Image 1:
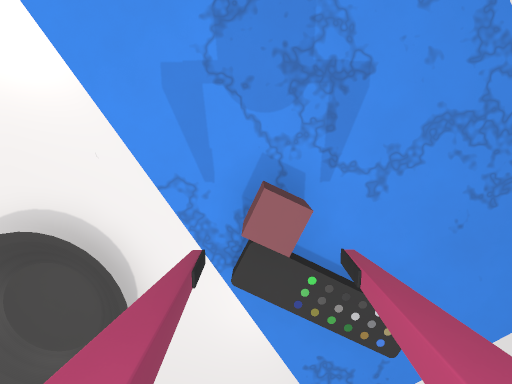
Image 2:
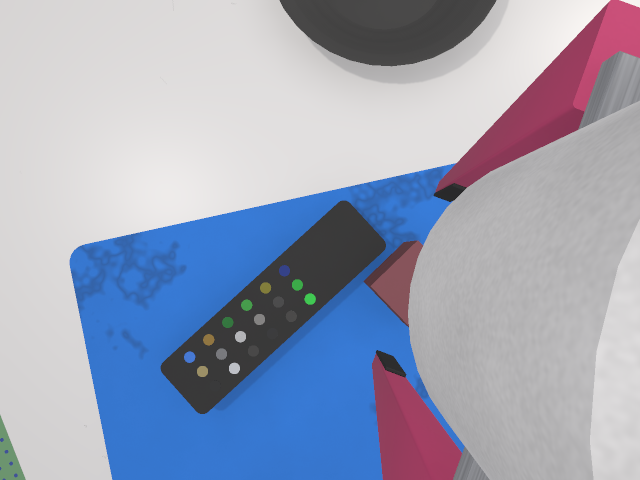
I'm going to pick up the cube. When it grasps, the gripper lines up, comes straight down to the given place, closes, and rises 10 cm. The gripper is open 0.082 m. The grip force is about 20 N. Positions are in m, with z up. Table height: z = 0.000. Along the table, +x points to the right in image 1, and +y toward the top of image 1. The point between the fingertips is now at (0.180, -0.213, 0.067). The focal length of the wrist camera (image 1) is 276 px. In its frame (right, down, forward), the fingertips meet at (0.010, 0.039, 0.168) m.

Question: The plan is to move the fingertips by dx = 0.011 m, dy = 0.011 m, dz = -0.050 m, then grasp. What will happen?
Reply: It's held firmly, and lifts cleanly.

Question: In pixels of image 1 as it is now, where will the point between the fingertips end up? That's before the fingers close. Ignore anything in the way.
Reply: (283, 215)

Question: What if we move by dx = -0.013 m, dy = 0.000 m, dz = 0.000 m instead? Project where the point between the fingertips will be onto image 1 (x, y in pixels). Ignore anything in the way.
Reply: (251, 255)

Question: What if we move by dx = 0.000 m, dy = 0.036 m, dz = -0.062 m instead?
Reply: (268, 182)

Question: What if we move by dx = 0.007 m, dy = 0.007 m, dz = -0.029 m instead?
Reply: (280, 229)

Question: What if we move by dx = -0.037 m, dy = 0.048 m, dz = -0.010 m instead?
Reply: (212, 175)

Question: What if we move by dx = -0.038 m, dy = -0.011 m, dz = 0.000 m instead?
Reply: (211, 271)

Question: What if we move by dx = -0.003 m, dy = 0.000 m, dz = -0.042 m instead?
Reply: (265, 233)
